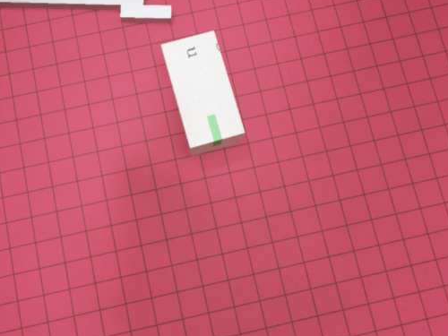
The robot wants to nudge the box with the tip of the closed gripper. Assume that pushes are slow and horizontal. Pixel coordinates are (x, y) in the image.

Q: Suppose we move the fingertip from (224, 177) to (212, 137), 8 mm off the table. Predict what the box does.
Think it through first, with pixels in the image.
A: In the image, it goes mostly up.
The center of mass is at (202, 96). Projected to the push's height, it's at (202, 101).
The push's line passes through the center of mass.
Pushing up, through the center of mass, slides it with almost no turn.
Answer: It slides along with almost no turn.
